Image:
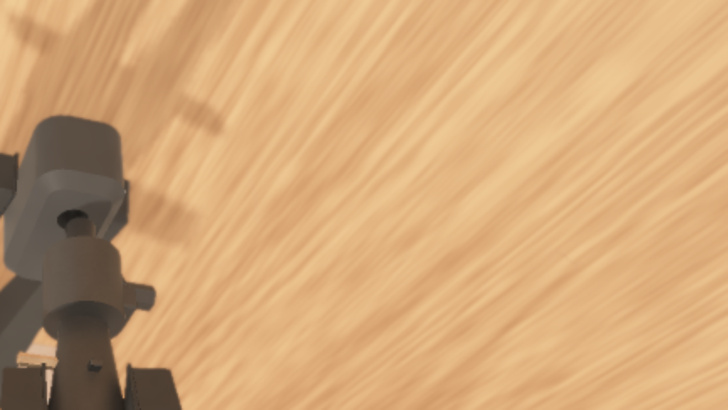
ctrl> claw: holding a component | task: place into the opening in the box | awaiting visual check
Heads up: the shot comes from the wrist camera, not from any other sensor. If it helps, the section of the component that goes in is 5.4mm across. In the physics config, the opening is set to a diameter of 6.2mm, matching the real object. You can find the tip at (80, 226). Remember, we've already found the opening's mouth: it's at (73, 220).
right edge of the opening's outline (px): (89, 219)
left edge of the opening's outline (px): (56, 220)
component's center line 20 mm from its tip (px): (83, 315)
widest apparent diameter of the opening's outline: 33 px
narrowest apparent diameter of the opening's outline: 21 px
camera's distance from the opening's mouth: 18.5 cm
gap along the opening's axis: 1.5 mm
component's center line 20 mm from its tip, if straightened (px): (83, 315)

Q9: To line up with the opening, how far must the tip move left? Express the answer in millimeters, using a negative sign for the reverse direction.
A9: 1.3

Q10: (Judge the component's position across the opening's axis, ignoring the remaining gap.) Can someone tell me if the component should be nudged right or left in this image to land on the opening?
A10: It should be nudged left.
